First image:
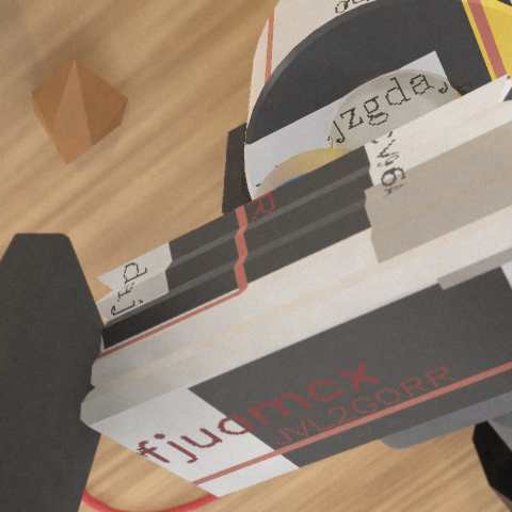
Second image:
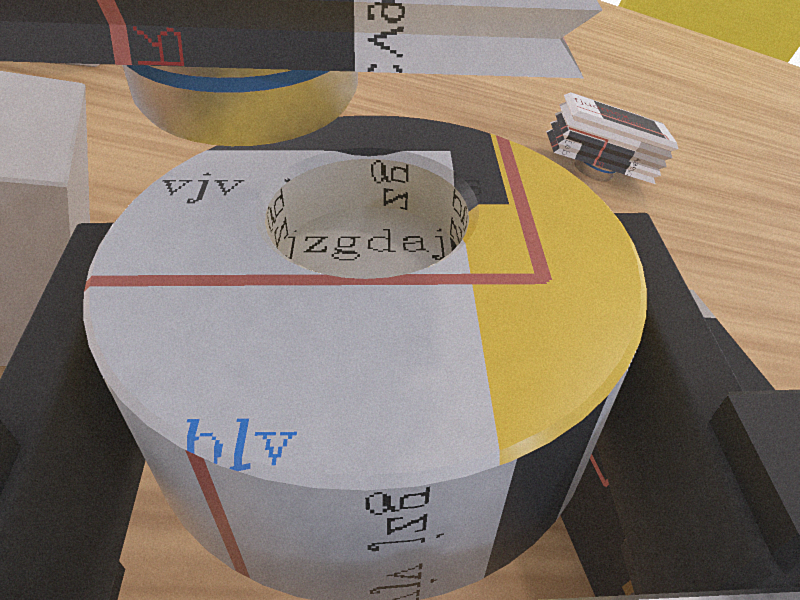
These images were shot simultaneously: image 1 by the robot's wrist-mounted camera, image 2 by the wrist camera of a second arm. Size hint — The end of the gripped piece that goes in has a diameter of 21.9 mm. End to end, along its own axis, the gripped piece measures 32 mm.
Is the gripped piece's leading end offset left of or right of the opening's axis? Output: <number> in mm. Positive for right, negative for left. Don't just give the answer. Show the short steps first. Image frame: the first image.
Leading end at [329, 209], opening at [403, 145]
Gap along the axis ≈ 11.8 mm
Pushed straight in, it lands at [326, 162]
Its miss has a component of 77.7 px left
Scale that way ≈ 6.45 px/mm
Offset = 77.7 / 6.45 = 12.0 mm
So: -12.0
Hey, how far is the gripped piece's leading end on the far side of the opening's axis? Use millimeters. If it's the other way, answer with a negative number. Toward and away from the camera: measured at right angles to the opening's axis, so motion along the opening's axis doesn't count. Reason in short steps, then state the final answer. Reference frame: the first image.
The first image: leading end at [329, 209], opening at [403, 145]
The second image: leading end at [249, 89], opening at [367, 204]
Let g be the gap along the axis, d the offset away from the first image's camera, and s the offset to the right in the first image
s ≈ -12.1 mm
In the first image it looks 6.5 mm out along the axis: 0.55 g + 0.83 d + 0.09 s = 6.5
In the second image it looks 11.7 mm out along the axis: 0.82 g - 0.53 d - 0.22 s = 11.7
Solving: g = 11.9 mm, d = 1.3 mm
So: 1.3
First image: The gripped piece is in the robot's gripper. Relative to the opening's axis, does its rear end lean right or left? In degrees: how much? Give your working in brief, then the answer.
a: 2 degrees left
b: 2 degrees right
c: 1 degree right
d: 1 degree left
Leading end at [329, 209]
30 mm back along its center line: [349, 380]
If it were straight, that would be at [338, 376]
The difference has a component of 10.7 px right
At about 8.82 px/mm, that's 10.7 / 8.82 = 1.2 mm
Its rear end leans asin(1.2 / 30) = 2° that way, so its leading end points left
So: b
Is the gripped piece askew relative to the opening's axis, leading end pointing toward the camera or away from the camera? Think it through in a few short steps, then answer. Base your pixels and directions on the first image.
If it were straight, the gripped piece would be seen about 38° from end-on
It's seen about 40° from end-on
Its rear end leans 40 - 38 = 2° away from the camera, so its leading end points toward the camera
So: Toward
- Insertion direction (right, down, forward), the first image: [-0.09, -0.74, 0.67]
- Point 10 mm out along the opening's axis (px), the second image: [365, 120]
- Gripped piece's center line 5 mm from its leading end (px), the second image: [241, 39]
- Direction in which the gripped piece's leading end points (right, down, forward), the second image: [-0.04, 0.69, 0.73]
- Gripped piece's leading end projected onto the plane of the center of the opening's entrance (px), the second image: [265, 188]
